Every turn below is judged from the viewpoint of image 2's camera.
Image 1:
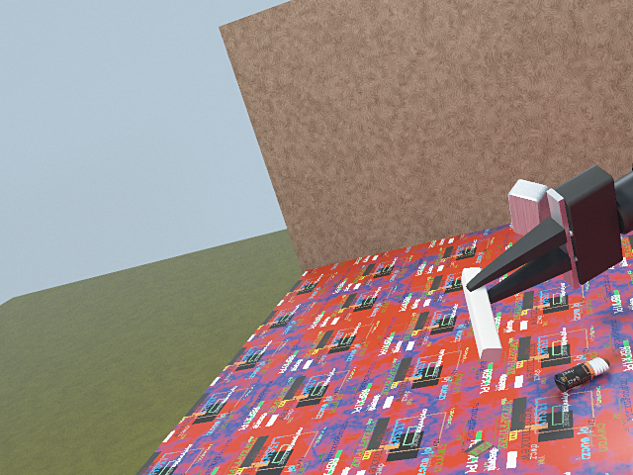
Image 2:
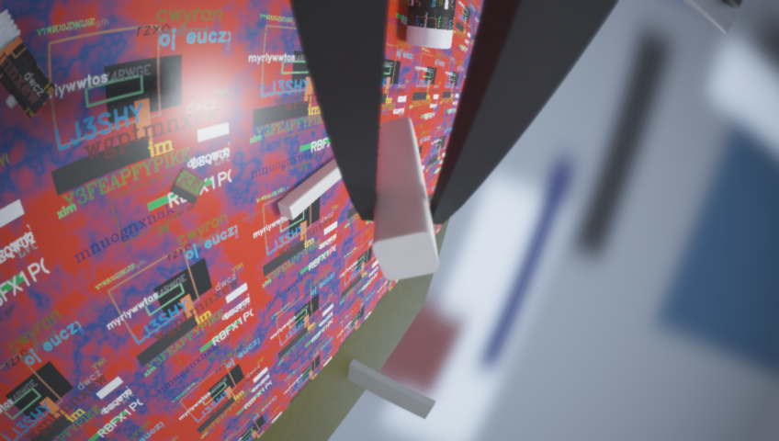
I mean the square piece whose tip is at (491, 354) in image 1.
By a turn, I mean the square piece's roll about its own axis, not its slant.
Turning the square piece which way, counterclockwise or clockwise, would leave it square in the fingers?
clockwise
